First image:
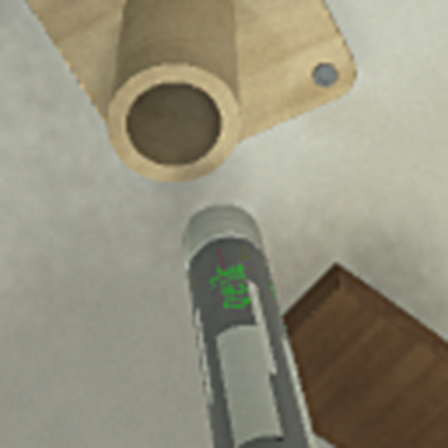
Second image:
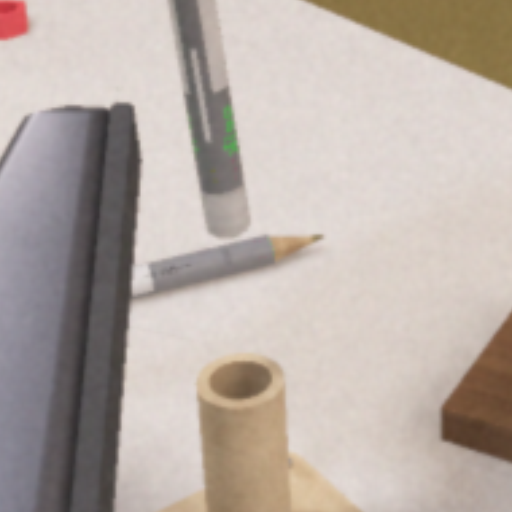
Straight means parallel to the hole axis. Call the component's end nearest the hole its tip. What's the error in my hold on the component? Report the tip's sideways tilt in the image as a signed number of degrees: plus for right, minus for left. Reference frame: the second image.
5°
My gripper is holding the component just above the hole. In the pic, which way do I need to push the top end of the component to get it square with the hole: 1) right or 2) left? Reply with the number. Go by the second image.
1
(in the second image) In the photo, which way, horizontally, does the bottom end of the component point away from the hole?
Right
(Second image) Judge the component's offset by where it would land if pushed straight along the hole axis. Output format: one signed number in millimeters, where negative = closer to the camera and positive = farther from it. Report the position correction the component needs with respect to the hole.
-6
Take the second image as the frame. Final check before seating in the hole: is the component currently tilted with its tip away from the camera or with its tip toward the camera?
It is tilted with its tip 4° toward the camera.
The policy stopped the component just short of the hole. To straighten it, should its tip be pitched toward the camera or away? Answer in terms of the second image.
Its tip should be pitched away from the camera.
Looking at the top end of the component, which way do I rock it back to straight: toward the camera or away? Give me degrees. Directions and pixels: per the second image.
Toward the camera, 4°
